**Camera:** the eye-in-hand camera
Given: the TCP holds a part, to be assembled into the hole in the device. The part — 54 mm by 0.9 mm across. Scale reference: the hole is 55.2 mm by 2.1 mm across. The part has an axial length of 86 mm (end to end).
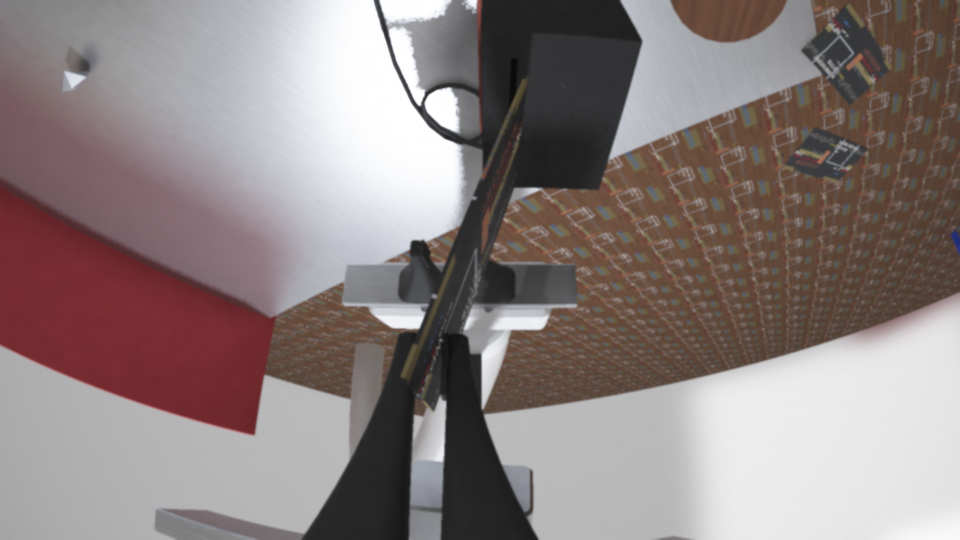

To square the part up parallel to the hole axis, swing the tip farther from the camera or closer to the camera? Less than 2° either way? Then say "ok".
ok

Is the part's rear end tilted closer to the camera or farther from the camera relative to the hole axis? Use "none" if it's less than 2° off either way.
none

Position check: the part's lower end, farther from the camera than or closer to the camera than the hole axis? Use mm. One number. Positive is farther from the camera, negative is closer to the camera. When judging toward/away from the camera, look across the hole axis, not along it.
-3

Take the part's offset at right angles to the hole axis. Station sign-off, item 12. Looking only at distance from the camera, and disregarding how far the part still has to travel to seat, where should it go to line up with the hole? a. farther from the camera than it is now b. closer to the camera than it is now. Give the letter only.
a

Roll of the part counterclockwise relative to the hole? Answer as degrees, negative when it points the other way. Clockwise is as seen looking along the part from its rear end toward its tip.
-1.9

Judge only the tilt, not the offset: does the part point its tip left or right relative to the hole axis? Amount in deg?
17.2° right

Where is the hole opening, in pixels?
x=511, y=124

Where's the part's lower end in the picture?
x=519, y=138

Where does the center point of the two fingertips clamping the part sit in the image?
x=434, y=336

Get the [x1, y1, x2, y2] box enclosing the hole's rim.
[505, 58, 518, 176]

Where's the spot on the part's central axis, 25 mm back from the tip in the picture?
x=497, y=196

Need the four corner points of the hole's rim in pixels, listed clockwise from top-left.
x=510, y=58, x=518, y=58, x=511, y=176, x=505, y=176

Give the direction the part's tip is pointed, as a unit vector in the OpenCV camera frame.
[0.31, -0.86, 0.41]

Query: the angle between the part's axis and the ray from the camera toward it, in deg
46.9

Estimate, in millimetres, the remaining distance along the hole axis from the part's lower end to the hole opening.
10 mm

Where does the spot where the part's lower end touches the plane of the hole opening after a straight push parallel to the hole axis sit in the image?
x=517, y=118

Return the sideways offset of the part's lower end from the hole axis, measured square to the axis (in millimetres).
4
